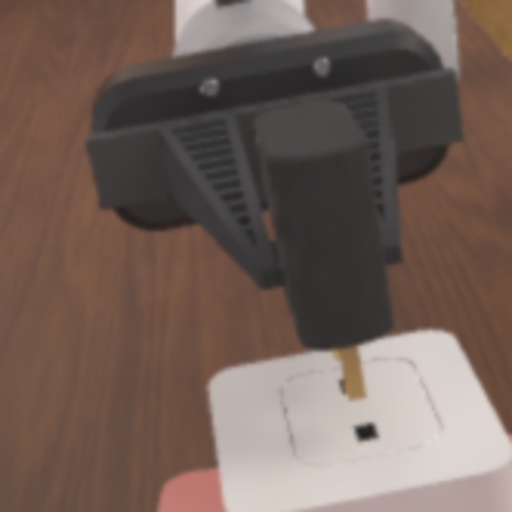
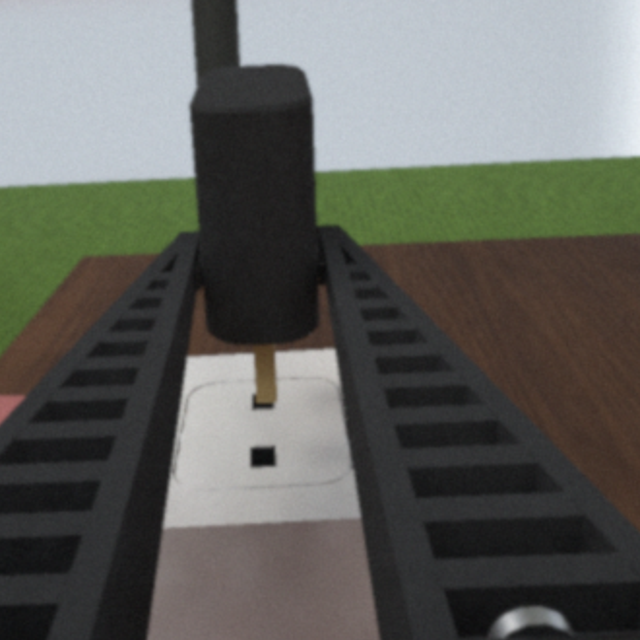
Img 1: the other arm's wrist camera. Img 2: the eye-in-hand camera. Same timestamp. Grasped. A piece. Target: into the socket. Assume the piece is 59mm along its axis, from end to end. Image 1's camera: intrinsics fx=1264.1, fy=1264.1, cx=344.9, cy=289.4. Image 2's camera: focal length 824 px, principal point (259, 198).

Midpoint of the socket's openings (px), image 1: (358, 408)
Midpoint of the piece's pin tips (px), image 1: (348, 373)
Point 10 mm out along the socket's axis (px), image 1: (352, 371)
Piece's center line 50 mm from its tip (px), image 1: (313, 167)
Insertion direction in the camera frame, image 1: [0.13, 0.89, 0.44]
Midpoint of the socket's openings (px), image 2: (263, 427)
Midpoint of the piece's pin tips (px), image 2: (266, 366)
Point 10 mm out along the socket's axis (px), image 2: (260, 382)
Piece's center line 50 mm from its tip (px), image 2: (254, 130)
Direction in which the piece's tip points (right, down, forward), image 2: [0.05, 0.95, 0.31]
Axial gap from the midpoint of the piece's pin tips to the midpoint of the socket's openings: 11.8 mm
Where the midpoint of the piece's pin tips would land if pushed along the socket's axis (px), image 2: (270, 417)
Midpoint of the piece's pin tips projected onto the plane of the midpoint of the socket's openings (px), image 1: (354, 417)
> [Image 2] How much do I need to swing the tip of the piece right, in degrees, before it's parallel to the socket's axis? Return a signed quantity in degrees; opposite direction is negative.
1
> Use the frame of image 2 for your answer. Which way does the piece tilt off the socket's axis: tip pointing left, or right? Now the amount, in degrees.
Left, 1°
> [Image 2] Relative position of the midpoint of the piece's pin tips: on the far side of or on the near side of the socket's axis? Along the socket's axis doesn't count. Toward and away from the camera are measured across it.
Far side
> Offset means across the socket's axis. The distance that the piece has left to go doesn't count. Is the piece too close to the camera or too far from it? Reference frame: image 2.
Too far
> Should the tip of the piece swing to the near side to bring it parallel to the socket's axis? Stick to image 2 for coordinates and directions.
Yes
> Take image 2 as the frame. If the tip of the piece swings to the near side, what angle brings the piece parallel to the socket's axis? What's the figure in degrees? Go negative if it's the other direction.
4
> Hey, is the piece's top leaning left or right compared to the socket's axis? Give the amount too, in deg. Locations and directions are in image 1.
Left, 1°
